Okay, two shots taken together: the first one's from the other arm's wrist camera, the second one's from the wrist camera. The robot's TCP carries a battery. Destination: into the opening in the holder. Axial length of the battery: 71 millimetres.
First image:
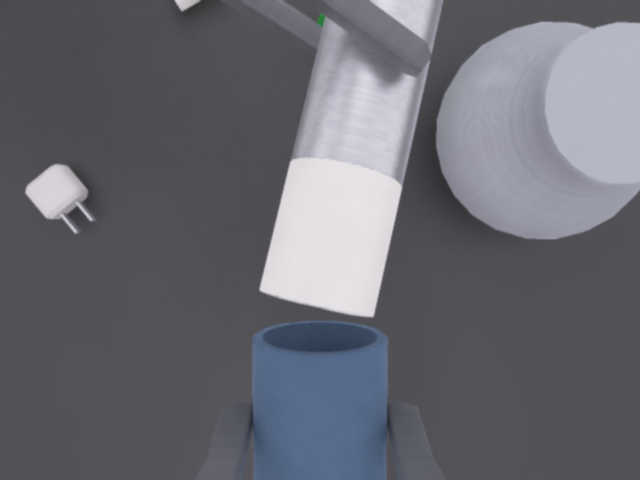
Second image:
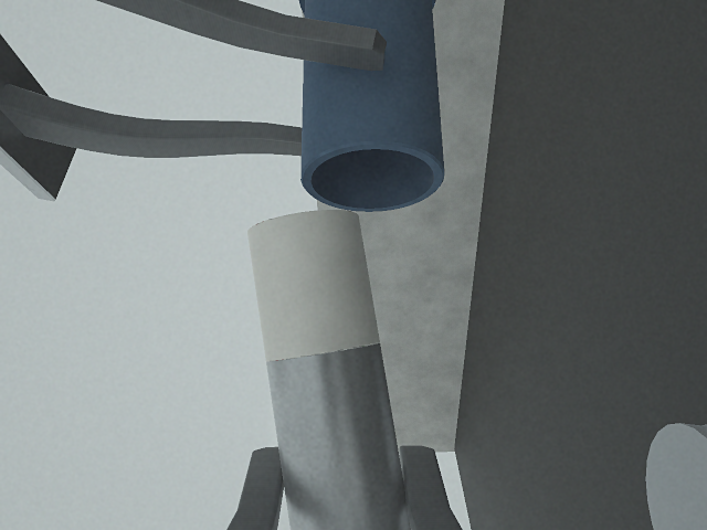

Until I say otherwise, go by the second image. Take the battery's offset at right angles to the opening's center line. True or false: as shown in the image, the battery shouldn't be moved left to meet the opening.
True
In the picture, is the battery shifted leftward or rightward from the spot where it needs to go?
It's shifted leftward.
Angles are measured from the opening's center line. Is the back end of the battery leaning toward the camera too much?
No
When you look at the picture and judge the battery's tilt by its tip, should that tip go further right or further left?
The tip should go further right.
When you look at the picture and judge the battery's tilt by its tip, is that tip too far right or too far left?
The tip is too far left.
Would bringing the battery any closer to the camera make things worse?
Yes
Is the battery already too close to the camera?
Yes
